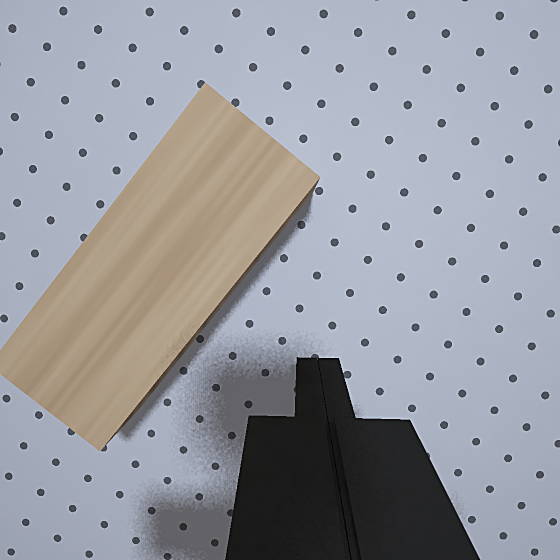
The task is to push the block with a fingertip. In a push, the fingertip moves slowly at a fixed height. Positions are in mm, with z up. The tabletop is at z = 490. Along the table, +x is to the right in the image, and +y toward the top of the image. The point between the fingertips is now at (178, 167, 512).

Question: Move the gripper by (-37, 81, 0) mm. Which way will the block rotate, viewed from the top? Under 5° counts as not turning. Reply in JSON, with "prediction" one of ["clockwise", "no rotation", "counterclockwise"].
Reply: {"prediction": "counterclockwise"}

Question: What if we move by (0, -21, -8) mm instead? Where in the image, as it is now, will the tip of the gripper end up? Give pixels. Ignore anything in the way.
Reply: (313, 445)

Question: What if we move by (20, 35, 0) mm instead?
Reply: (383, 276)

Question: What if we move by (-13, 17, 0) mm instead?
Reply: (273, 335)

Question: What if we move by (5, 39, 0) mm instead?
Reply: (332, 261)
